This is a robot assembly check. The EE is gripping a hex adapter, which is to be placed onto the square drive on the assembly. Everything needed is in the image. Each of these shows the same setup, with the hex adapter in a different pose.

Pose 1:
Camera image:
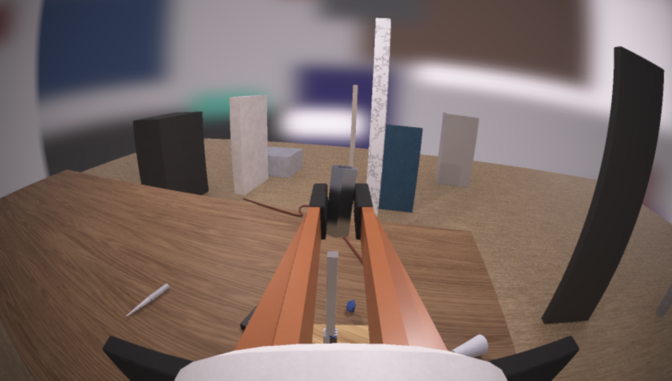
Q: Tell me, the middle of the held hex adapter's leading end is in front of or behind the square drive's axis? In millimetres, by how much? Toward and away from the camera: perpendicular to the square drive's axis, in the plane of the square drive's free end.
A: Behind, 3.1 mm

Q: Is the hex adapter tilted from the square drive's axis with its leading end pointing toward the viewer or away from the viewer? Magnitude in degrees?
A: Toward, 7°

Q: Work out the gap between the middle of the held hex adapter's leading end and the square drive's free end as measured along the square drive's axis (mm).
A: 12.4 mm

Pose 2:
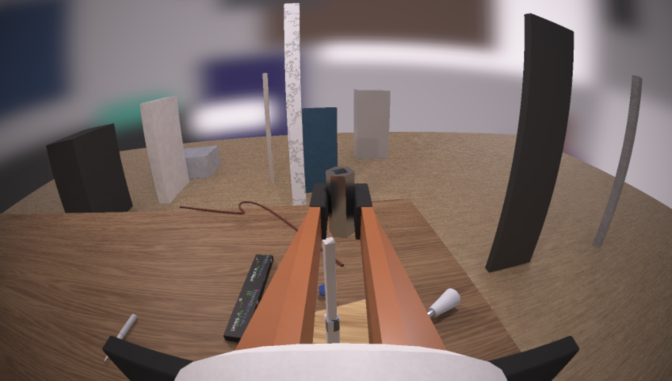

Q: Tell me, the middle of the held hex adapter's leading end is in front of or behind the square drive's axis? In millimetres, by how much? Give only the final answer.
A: In front, 1.4 mm

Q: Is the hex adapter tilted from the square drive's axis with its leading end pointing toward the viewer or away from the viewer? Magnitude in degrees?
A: Away, 2°

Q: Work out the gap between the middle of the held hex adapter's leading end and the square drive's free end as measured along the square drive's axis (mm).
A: 7.1 mm

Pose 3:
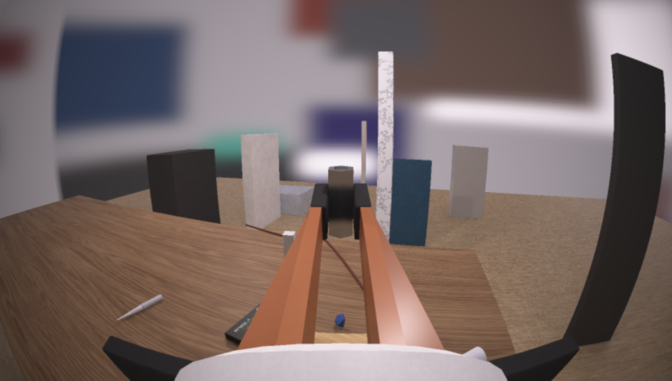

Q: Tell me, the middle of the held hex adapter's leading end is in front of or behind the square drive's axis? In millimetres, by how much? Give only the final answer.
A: In front, 3.2 mm

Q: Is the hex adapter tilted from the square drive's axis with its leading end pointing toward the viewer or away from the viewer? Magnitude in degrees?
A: Away, 5°

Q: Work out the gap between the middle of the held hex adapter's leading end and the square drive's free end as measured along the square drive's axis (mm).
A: 0.7 mm

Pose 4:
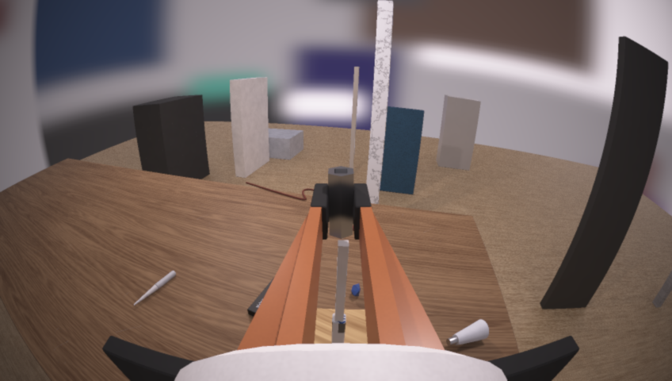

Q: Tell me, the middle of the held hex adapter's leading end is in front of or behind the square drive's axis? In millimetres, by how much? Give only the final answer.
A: Behind, 0.5 mm

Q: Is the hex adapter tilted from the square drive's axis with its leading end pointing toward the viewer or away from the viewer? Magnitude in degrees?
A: 0°

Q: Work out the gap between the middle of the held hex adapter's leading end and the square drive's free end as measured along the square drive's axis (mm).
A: 7.5 mm

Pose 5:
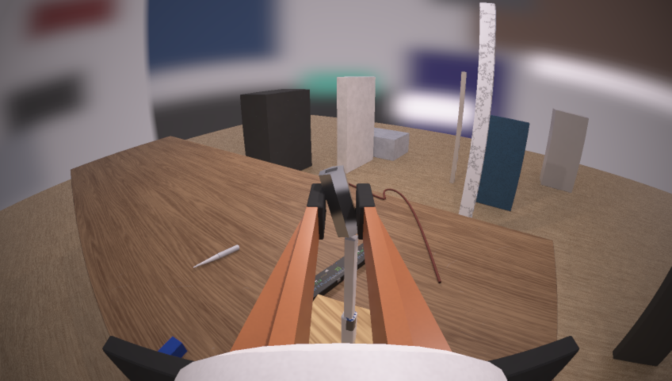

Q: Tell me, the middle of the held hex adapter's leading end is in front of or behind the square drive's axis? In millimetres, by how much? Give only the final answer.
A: 0.0 mm

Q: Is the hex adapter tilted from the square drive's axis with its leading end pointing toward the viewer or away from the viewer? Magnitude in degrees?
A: Toward, 5°

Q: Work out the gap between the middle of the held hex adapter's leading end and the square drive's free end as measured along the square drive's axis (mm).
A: 3.9 mm

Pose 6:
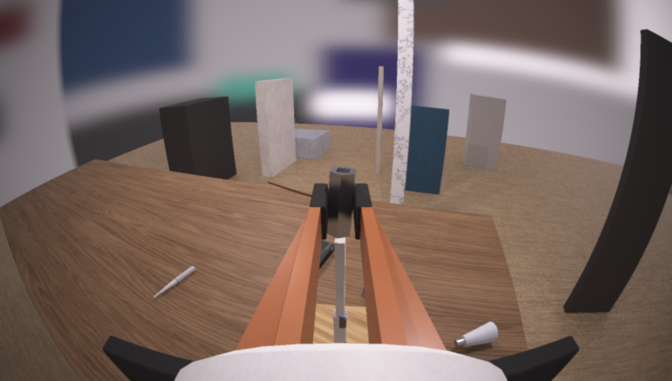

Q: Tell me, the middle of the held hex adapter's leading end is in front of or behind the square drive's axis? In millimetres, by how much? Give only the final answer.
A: In front, 6.4 mm

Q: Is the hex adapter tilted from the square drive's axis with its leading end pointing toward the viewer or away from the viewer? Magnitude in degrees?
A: Toward, 2°

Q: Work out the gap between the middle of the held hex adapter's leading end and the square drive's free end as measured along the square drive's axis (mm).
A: 10.2 mm

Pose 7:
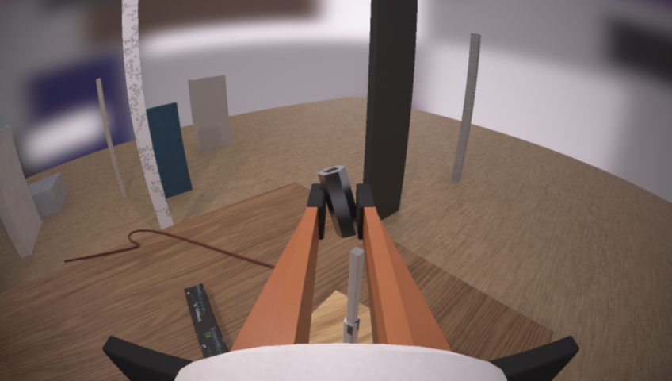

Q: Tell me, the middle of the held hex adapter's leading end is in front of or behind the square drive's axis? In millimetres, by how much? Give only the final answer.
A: Behind, 2.9 mm

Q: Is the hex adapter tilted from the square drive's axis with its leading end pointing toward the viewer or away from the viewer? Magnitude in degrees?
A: Toward, 8°

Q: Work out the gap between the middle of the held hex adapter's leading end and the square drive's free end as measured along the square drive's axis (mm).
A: 11.8 mm

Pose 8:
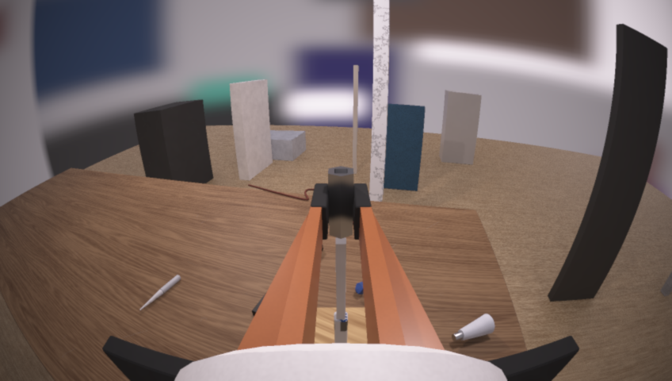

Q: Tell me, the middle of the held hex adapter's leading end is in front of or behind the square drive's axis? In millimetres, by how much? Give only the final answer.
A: 0.0 mm

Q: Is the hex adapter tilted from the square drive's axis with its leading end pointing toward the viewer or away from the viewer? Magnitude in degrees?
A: 0°

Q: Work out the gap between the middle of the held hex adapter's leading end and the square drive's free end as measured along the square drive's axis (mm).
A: 6.3 mm
